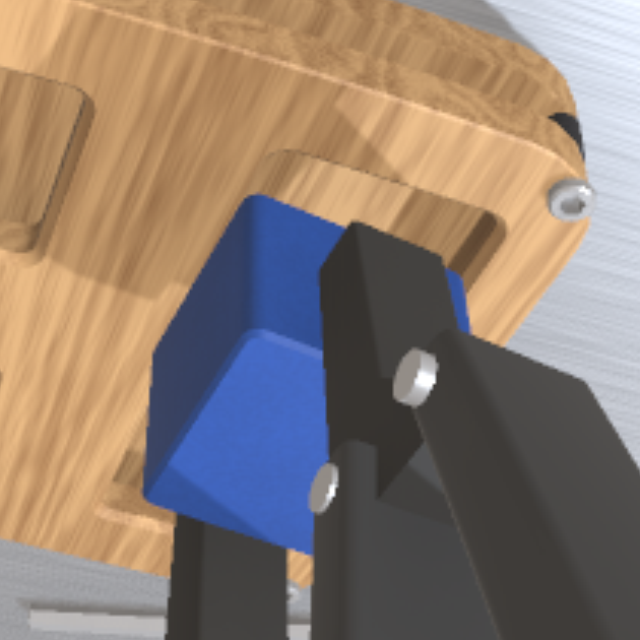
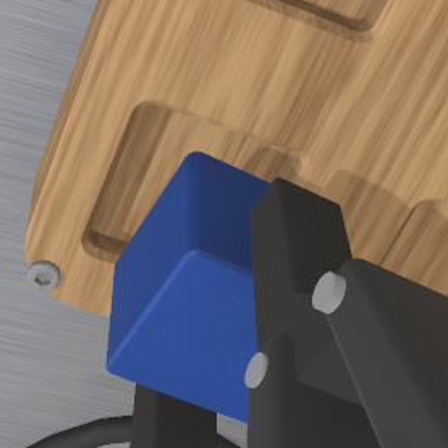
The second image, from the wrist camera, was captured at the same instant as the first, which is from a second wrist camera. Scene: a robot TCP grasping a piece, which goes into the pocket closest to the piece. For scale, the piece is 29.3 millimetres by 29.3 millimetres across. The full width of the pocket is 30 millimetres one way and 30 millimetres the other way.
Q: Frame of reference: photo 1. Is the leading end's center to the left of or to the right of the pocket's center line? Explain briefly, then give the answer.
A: Leading end at (304, 316), pocket at (346, 267)
Gap along the axis ≈ 9.9 mm
Pushed straight in, it lands at (307, 258)
Its miss has a component of 39.2 px to the left
Scale that way ≈ 7.85 px/mm
Offset = 39.2 / 7.85 = 5.0 mm
Answer: left
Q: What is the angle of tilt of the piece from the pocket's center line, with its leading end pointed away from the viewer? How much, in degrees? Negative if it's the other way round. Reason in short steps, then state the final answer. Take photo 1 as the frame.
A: If it were straight, the piece would be seen about 48° from end-on
It's seen about 40° from end-on
Its back end leans 48 - 40 = 8° toward the viewer, so its leading end points away from the viewer
Answer: 8
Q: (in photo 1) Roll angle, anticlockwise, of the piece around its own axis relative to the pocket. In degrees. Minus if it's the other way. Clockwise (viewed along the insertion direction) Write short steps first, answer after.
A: Across its leading end, its midline runs from (200, 277) to (403, 354)
Matched to the pocket, that would run from (196, 286) to (409, 345)
So it's rolled about 6° clockwise
Answer: -6
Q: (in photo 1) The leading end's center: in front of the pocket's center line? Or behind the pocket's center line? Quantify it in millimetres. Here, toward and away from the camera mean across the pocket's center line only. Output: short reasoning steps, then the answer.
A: Photo 1: leading end at (304, 316), pocket at (346, 267)
Photo 2: leading end at (226, 242), pocket at (193, 205)
Let g be the gap along the axis, d the offset away from photo 1's camera, and s the offset to the right in photo 1
s ≈ -5.0 mm
In photo 1 it looks 6.0 mm out along the axis: 0.73 g + 0.69 d + 0.01 s = 6.0
In photo 2 it looks 6.8 mm out along the axis: 0.51 g - 0.86 d - 0.1 s = 6.8
Solving: g = 9.7 mm, d = -1.5 mm
Answer: 1.5 mm in front
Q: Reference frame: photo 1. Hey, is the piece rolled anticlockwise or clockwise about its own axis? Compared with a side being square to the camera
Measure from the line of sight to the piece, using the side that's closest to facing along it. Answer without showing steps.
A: clockwise
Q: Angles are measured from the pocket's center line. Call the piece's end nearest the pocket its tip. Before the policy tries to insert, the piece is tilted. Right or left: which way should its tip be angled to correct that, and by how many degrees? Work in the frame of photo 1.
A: Right, 3 degrees
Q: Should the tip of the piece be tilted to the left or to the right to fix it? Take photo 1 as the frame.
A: The tip should be tilted to the right.
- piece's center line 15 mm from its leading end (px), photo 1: (308, 401)
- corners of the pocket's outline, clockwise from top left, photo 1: (276, 153), (503, 224), (405, 366), (198, 309)
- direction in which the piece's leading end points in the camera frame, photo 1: [0.02, -0.70, 0.71]
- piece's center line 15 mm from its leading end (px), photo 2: (227, 303)
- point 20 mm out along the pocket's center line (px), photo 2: (200, 268)
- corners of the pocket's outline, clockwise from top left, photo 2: (143, 103), (307, 160), (237, 295), (85, 248)
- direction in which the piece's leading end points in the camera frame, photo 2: [0.02, -0.70, 0.71]
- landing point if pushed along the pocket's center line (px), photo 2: (221, 212)
